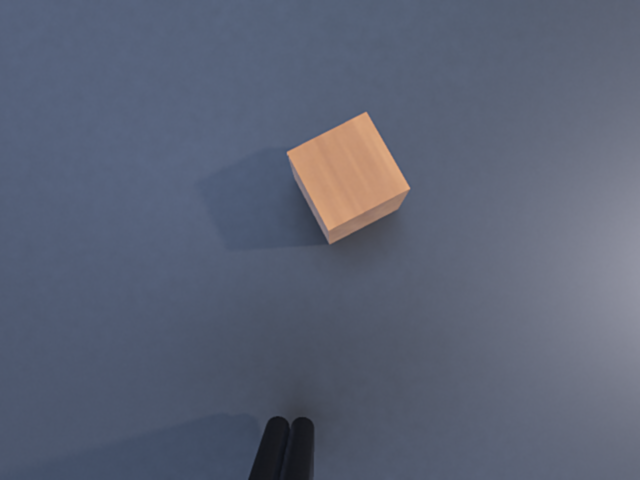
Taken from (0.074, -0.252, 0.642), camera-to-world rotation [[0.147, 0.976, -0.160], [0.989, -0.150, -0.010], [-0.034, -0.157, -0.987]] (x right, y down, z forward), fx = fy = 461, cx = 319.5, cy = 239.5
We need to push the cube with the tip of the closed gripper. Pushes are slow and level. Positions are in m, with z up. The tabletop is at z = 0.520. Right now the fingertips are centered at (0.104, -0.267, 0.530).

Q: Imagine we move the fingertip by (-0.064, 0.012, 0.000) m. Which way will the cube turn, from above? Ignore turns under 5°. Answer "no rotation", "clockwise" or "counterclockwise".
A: clockwise

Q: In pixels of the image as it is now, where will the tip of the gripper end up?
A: (301, 177)

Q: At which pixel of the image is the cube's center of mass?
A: (346, 182)
